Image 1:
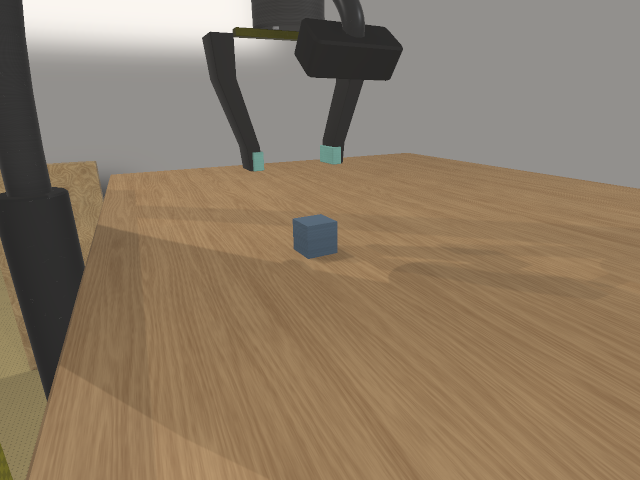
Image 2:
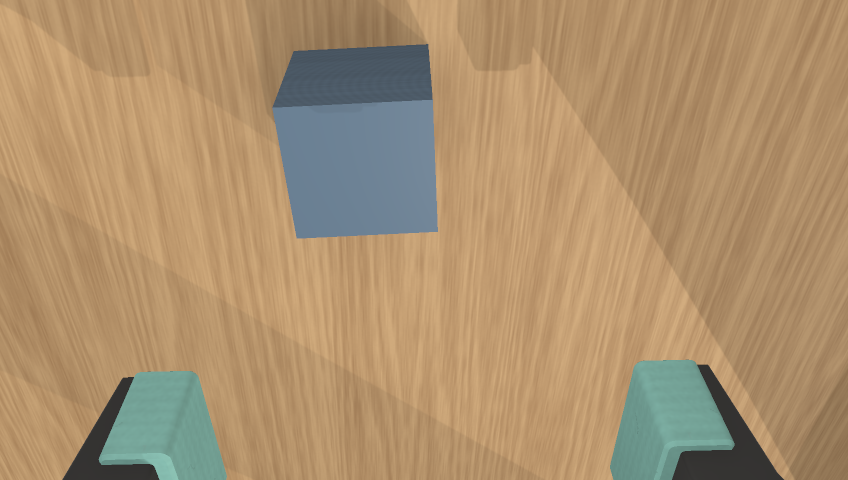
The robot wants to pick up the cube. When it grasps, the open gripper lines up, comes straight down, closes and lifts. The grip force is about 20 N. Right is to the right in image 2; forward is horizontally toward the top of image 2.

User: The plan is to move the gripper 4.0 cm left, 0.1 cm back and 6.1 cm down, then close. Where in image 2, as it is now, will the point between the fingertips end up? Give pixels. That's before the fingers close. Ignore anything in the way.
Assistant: [242, 218]

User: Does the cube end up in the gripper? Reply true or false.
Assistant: false
